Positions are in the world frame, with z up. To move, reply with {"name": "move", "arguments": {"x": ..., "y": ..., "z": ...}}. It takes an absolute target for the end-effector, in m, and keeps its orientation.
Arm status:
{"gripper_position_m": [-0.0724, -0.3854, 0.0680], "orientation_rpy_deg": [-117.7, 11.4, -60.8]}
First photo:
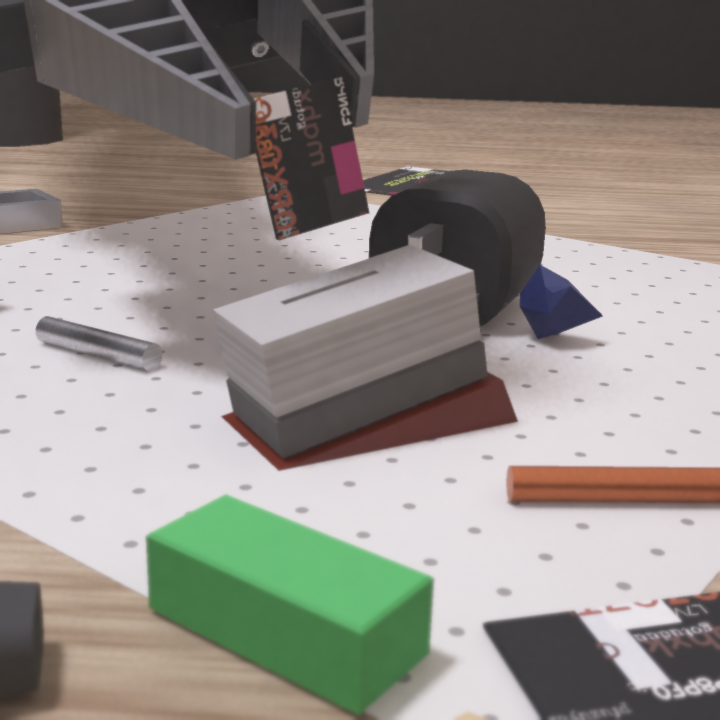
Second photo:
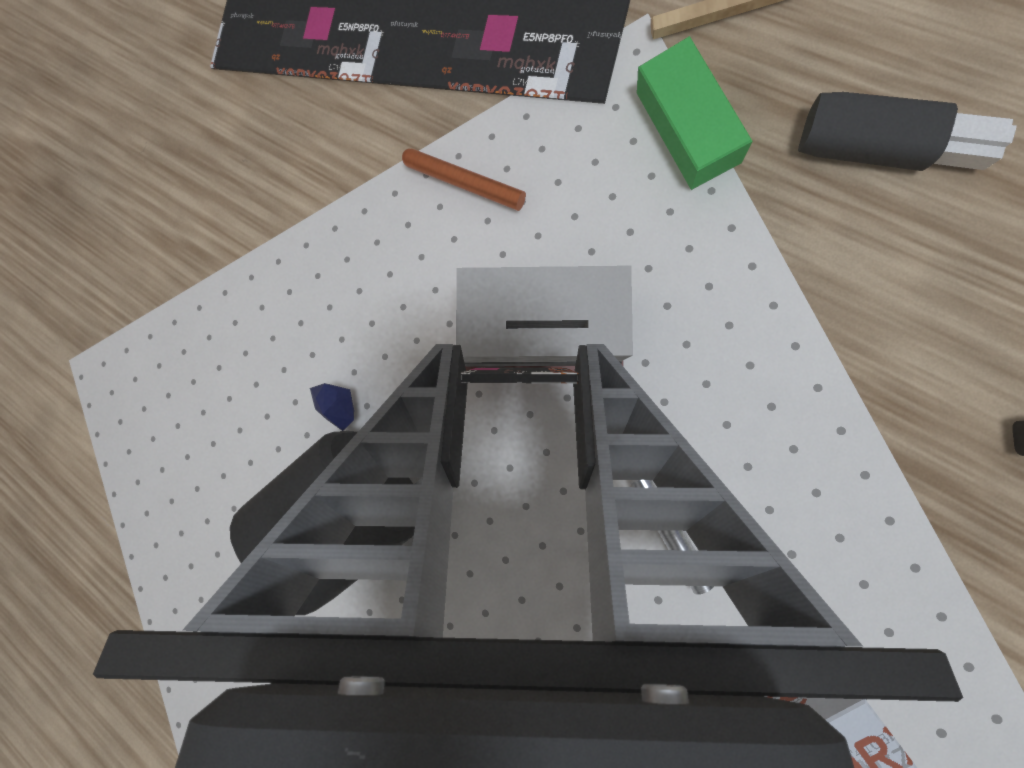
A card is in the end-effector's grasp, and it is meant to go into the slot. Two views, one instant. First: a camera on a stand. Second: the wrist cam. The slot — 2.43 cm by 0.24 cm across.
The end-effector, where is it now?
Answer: [-0.0724, -0.3854, 0.0680]

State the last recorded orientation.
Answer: [-117.7, 11.4, -60.8]
